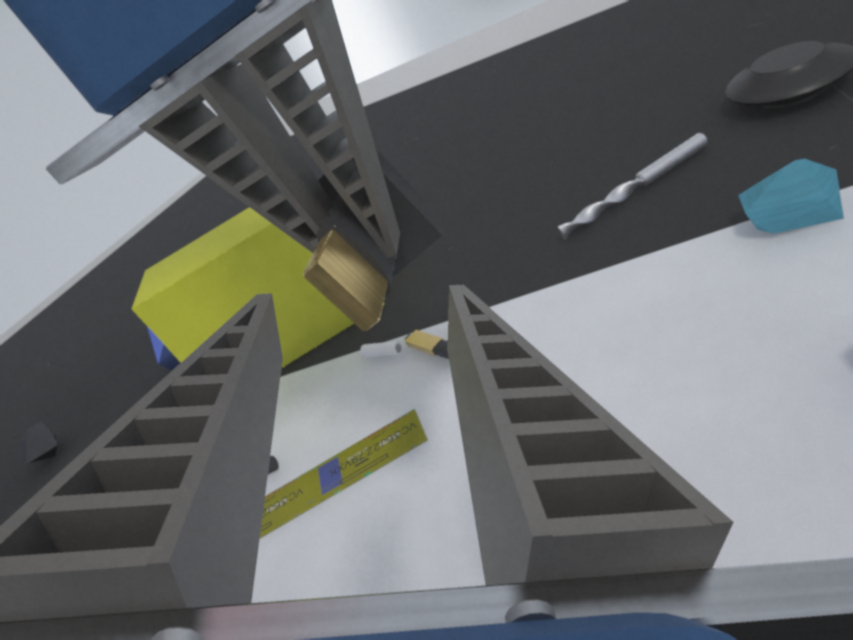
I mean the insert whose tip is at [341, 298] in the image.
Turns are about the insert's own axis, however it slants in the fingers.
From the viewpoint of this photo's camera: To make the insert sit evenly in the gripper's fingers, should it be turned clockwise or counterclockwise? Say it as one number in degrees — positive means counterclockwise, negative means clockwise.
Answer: -12
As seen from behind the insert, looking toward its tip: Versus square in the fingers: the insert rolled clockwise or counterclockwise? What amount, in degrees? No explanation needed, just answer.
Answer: 12° clockwise
